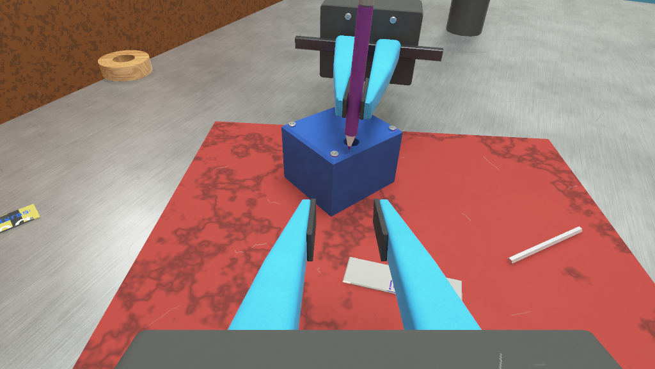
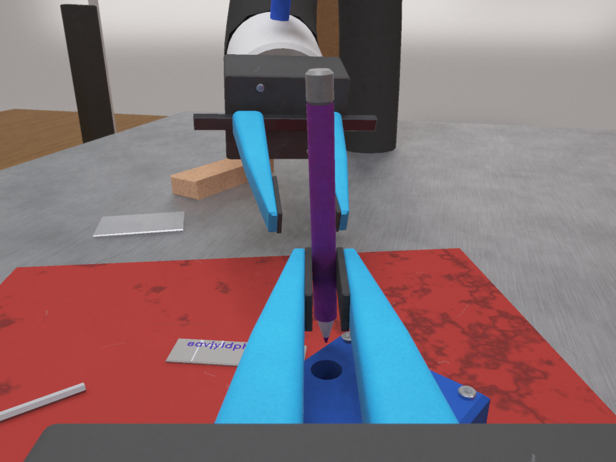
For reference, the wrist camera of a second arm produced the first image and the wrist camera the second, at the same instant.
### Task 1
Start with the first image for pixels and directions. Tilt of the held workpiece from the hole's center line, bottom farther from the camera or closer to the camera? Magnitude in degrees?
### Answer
Closer, 3°

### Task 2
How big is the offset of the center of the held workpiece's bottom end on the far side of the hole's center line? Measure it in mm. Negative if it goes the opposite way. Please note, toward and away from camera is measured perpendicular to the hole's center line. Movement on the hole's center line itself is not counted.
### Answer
-12.6

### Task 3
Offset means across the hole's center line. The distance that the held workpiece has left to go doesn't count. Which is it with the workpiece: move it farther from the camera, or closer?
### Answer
Move it farther from the camera, 12.6 mm.

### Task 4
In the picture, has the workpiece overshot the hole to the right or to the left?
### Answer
It has overshot to the left.

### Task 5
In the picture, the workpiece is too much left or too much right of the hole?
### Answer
Too much left

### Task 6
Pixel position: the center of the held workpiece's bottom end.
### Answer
(349, 149)

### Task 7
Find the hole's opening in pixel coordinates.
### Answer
(351, 141)

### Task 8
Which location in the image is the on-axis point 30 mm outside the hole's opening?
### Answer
(354, 100)

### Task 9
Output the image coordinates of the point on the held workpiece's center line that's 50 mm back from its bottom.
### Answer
(358, 71)

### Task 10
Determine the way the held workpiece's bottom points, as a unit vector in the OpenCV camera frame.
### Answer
[-0.08, 0.80, 0.59]

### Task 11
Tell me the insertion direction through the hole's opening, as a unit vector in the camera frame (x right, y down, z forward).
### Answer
[-0.03, 0.77, 0.63]

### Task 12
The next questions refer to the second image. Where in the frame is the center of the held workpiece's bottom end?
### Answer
(326, 342)

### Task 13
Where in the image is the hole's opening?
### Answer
(326, 369)

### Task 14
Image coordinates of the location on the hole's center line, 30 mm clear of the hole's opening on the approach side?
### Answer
(327, 290)

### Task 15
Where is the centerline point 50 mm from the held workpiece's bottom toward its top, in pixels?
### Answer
(322, 212)

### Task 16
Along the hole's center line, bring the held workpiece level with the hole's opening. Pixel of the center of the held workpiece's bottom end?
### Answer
(326, 347)

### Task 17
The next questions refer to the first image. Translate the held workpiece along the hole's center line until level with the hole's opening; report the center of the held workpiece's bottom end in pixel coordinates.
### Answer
(348, 152)
